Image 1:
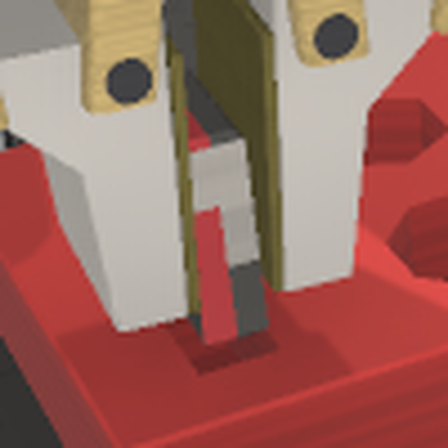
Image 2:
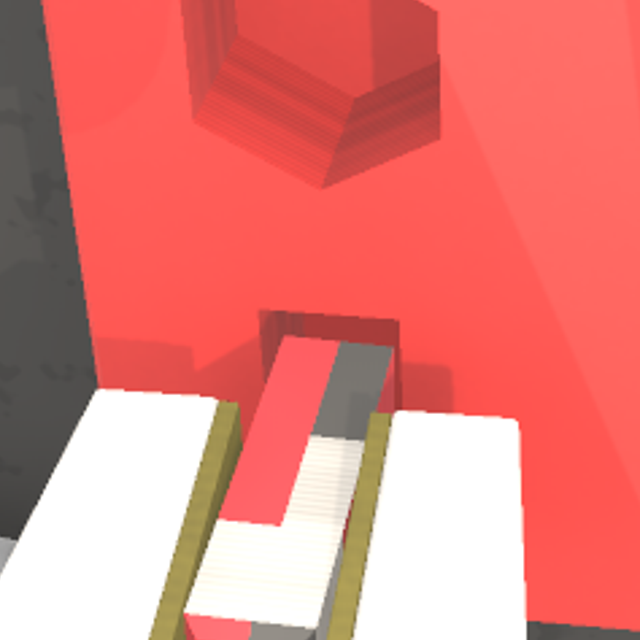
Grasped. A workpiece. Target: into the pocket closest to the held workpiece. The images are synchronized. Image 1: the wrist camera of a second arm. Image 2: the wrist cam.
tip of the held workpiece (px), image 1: [213, 305]
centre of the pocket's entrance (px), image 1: [209, 319]
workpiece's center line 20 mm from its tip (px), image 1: [189, 146]
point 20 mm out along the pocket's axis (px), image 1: [185, 161]
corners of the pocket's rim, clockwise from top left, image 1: [141, 291], [218, 267], [281, 349], [199, 375]
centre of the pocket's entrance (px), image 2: [335, 422]
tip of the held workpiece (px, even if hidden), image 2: [343, 427]
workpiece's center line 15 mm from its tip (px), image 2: [292, 599]
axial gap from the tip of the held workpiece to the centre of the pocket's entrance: 1.2 mm
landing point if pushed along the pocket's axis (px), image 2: [346, 415]
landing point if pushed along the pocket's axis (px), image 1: [214, 314]
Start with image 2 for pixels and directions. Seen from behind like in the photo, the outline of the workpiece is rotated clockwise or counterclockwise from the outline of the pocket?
clockwise
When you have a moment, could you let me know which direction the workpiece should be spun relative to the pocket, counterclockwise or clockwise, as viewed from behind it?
Counterclockwise
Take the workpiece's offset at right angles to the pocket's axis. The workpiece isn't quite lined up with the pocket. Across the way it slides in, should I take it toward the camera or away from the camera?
away
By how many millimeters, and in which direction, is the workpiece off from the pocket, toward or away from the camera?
0.9 mm toward the camera
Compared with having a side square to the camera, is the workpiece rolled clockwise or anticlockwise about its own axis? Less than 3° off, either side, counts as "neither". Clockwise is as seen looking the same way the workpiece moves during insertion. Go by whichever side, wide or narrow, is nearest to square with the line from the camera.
anticlockwise
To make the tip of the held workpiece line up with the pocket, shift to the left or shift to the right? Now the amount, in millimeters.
left, 0.6 mm
